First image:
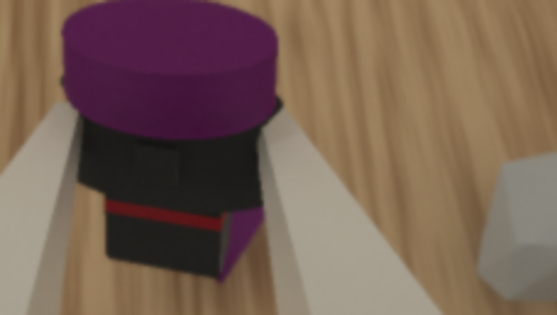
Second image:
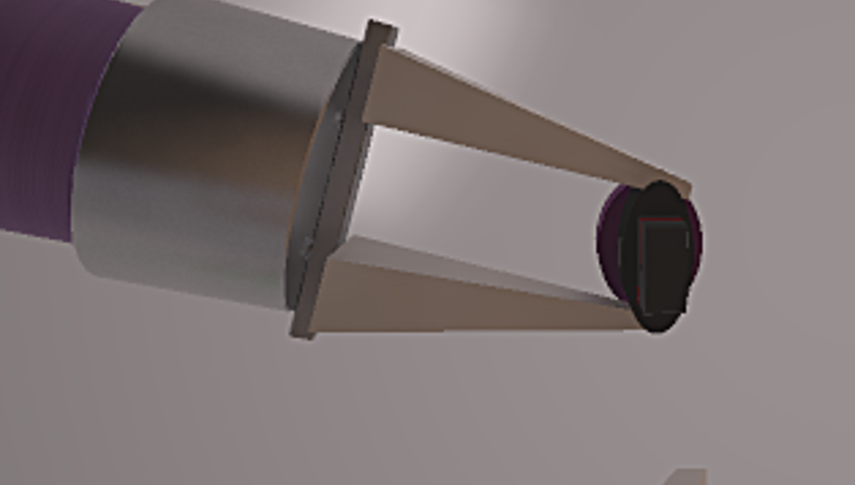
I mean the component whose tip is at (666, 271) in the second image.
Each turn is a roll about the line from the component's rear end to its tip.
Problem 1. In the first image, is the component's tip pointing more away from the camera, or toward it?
Away
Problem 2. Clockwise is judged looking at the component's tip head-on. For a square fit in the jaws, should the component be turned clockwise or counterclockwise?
Clockwise
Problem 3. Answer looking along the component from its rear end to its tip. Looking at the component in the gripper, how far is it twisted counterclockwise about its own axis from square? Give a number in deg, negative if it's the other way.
-14
